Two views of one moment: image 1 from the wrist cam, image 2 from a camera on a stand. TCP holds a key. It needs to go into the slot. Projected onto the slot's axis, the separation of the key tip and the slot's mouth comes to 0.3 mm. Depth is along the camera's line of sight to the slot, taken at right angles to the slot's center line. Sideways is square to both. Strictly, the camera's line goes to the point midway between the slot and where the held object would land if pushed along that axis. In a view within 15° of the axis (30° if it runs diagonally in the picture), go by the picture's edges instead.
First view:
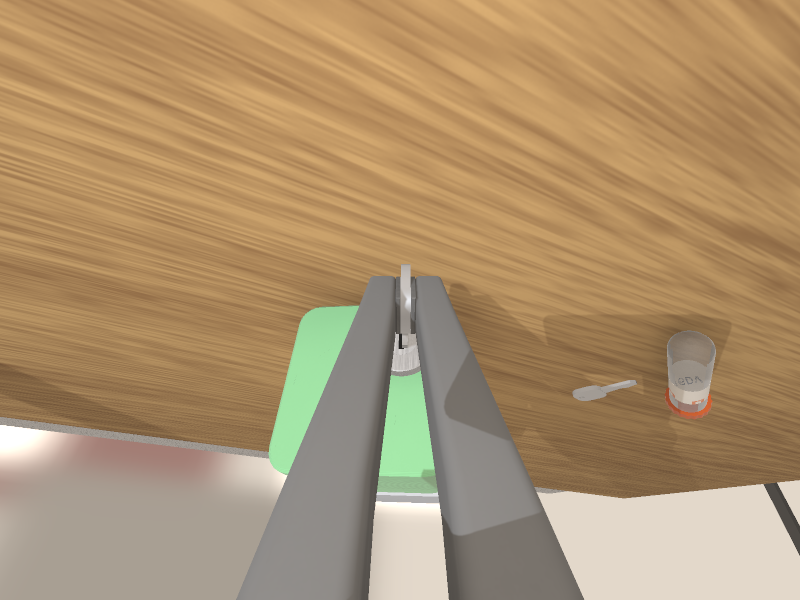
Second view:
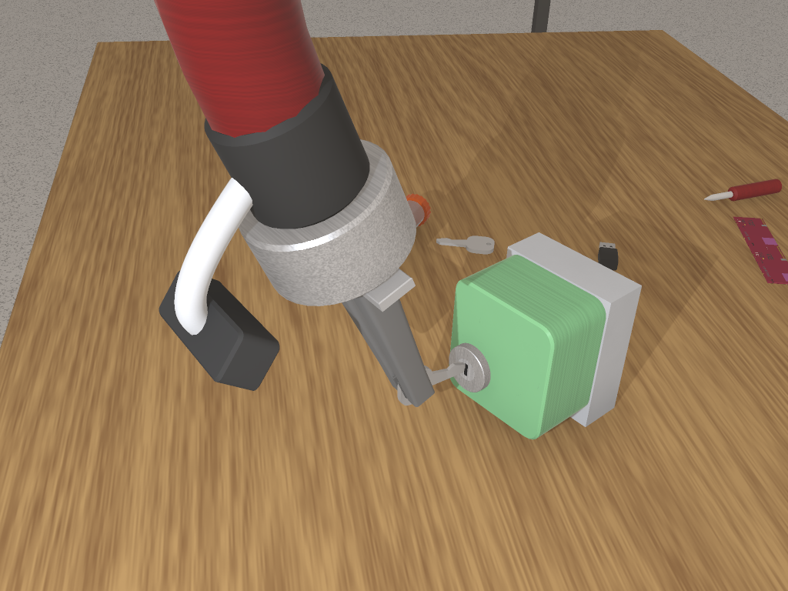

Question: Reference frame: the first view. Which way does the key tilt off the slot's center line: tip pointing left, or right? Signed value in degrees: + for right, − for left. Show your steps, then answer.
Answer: Tip at [404, 345]
30 mm back along its center line: [405, 307]
If it were straight, that would be at [395, 307]
The difference has a component of 9.1 px right
At about 2.65 px/mm, that's 9.1 / 2.65 = 3.4 mm
Its rear end leans asin(3.4 / 30) = 7° that way, so its tip points left
=> -7
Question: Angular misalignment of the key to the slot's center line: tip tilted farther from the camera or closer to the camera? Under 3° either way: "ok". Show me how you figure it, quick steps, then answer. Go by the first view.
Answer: If it were straight, the key would be seen about 29° from end-on
It's seen about 28° from end-on
Its rear end leans 29 - 28 = 1° closer to the camera, so its tip points farther from the camera
=> ok
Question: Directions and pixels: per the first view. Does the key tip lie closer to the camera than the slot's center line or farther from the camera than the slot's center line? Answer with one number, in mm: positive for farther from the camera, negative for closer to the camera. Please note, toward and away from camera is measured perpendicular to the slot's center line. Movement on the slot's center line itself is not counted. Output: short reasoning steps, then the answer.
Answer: The first view: tip at [404, 345], slot at [401, 340]
The second view: tip at [464, 365], slot at [465, 369]
Let g be the gap along the axis, d the offset away from the first view's camera, and s the offset to the right in the first view
s ≈ 0.9 mm
In the first view it looks -2.4 mm out along the axis: 0.5 g + 0.86 d = -2.4
In the second view it looks -0.4 mm out along the axis: 0.81 g + 0.35 d + 0.48 s = -0.4
Solving: g = 0.2 mm, d = -2.9 mm
=> -2.9
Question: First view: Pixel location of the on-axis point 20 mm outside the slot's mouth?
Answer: [395, 316]
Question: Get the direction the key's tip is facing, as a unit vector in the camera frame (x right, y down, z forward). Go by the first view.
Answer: [0.00, 0.58, 0.81]
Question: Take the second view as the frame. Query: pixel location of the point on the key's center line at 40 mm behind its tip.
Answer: [408, 388]
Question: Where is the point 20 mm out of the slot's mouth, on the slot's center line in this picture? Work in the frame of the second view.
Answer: [441, 383]
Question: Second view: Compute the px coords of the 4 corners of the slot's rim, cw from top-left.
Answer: [464, 363], [468, 365], [466, 376], [463, 374]
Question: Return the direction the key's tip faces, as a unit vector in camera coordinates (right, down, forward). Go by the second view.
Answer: [0.83, -0.29, 0.48]
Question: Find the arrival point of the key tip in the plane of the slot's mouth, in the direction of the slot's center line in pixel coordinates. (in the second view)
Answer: [464, 364]
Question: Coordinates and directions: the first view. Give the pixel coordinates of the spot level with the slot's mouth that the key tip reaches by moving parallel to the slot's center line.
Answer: [404, 345]
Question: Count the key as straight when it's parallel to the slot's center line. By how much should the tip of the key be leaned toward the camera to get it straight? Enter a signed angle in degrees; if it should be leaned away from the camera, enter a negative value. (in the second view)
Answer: -4°
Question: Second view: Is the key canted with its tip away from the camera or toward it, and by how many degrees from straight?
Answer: Tip toward the camera, 4°
